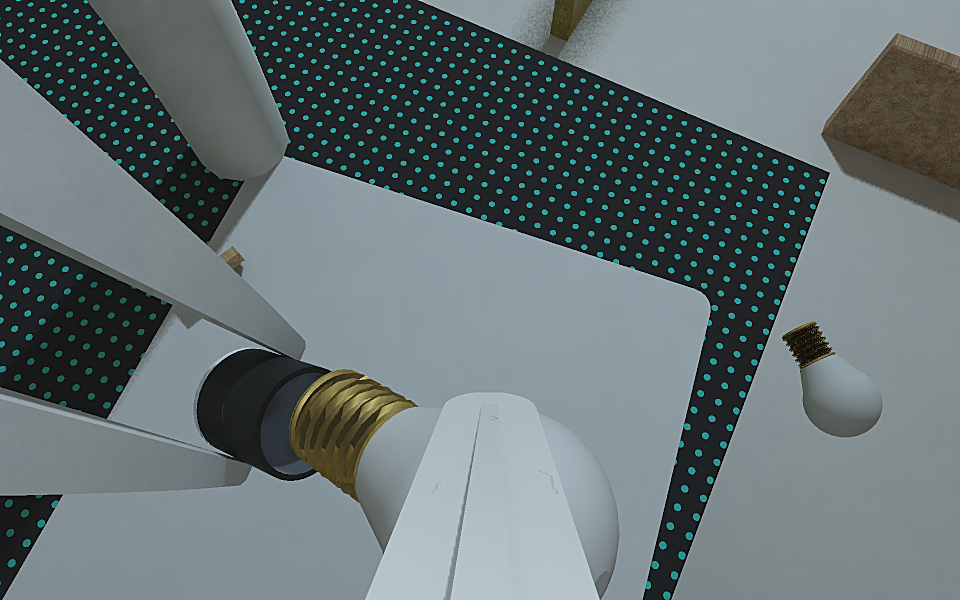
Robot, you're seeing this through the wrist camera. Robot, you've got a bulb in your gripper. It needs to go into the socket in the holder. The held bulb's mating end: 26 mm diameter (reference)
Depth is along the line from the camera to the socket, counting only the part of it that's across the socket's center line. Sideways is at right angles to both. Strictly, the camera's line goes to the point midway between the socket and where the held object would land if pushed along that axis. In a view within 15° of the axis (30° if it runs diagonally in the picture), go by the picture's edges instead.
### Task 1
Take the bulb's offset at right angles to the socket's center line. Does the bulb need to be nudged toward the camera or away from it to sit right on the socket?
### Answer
Away from it
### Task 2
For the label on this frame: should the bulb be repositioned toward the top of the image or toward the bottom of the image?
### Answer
Bottom
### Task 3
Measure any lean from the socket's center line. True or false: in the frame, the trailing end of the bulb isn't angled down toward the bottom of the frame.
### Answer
False
